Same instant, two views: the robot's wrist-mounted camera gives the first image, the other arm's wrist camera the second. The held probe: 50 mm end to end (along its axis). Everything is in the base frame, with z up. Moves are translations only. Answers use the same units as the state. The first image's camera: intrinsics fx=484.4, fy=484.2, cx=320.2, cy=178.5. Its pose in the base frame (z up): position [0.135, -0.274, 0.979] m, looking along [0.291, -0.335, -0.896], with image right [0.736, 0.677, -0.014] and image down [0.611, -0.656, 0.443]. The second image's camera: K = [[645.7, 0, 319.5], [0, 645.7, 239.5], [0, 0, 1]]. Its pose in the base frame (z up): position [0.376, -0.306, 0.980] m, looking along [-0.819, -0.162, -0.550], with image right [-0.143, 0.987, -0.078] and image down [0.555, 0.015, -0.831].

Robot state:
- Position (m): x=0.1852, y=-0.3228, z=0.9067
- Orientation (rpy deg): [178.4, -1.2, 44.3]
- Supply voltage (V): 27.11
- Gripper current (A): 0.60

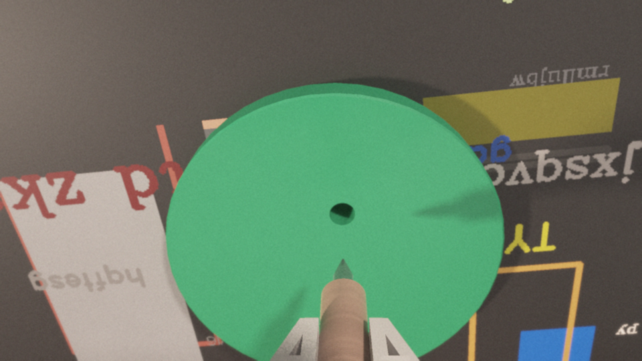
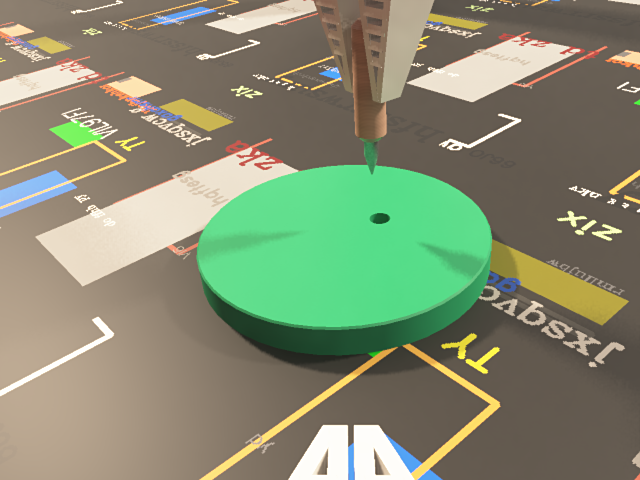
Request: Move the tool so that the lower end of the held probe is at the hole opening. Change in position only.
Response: x=-0.0015, y=0.0020, z=-0.0182
